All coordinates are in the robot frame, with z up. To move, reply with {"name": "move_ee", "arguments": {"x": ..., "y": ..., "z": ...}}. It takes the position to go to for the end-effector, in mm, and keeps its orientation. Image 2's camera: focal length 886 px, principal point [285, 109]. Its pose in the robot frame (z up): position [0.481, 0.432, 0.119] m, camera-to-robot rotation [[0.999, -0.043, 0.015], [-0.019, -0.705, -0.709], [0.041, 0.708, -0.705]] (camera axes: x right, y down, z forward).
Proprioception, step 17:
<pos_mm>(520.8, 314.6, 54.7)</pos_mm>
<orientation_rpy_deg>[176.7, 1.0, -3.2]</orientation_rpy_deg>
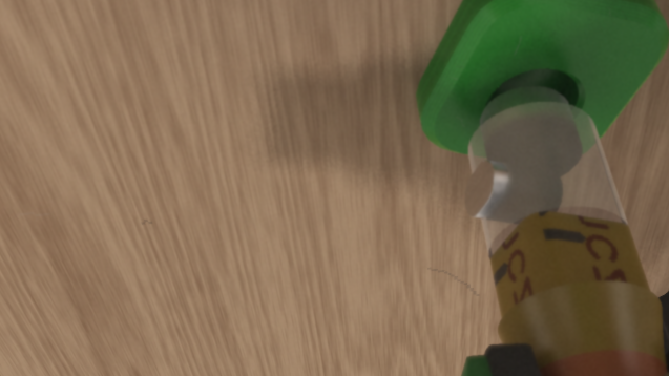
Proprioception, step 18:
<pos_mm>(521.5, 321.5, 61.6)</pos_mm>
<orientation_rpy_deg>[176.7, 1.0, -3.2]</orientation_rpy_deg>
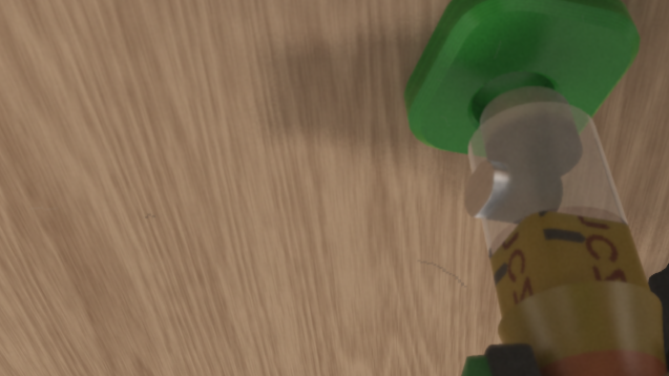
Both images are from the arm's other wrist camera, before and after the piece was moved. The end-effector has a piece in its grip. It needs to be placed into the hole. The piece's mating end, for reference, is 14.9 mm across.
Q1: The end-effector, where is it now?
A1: (521.5, 321.5, 61.6)
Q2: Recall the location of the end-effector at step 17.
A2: (520.8, 314.6, 54.7)
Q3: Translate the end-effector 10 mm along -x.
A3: {"name": "move_ee", "arguments": {"x": 511.5, "y": 321.5, "z": 61.6}}
